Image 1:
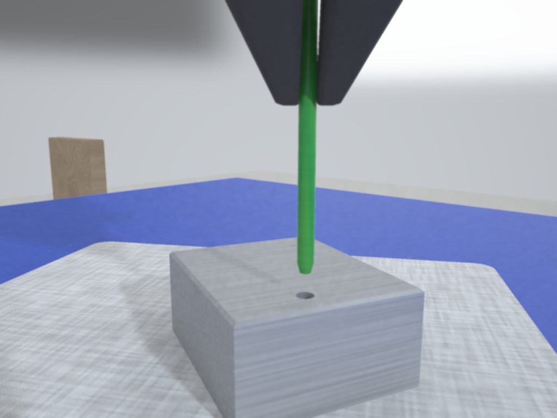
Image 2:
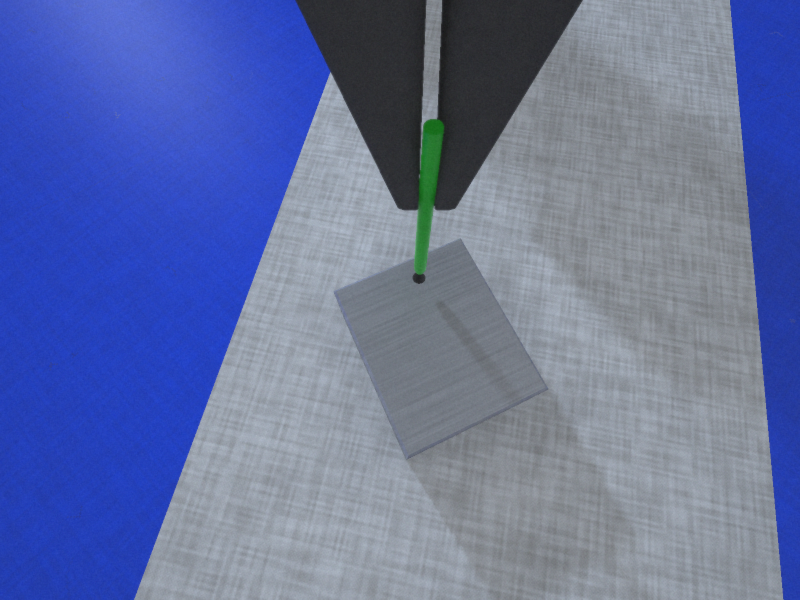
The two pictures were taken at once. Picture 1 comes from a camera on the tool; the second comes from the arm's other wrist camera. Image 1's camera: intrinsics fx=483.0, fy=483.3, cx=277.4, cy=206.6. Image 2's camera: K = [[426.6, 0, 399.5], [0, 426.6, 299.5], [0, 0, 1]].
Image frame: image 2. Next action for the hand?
It's lined up and straight, so guide it straight in.
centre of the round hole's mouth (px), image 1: [305, 295]
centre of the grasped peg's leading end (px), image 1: [305, 272]
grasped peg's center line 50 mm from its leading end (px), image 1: [308, 67]
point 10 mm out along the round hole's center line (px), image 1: [305, 257]
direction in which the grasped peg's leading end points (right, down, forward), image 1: [0.00, 0.98, 0.19]
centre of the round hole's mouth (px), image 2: [419, 277]
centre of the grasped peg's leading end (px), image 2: [419, 271]
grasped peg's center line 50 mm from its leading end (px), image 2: [427, 187]
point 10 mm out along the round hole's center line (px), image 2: [420, 266]
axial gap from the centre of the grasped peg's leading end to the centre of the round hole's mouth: 6 mm
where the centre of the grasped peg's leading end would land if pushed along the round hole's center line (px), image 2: [418, 277]
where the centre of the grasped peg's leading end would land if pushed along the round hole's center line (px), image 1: [305, 295]
